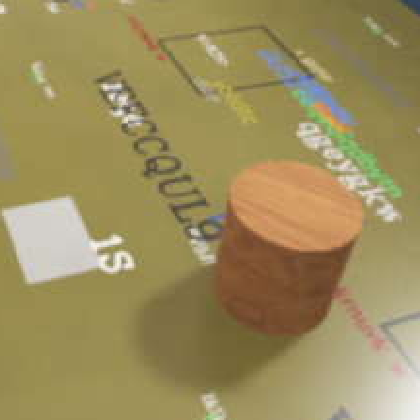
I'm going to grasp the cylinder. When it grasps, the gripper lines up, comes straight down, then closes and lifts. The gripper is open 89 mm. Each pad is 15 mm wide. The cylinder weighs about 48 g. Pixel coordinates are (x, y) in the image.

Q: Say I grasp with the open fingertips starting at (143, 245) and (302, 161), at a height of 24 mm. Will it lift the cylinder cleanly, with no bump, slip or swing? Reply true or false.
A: false
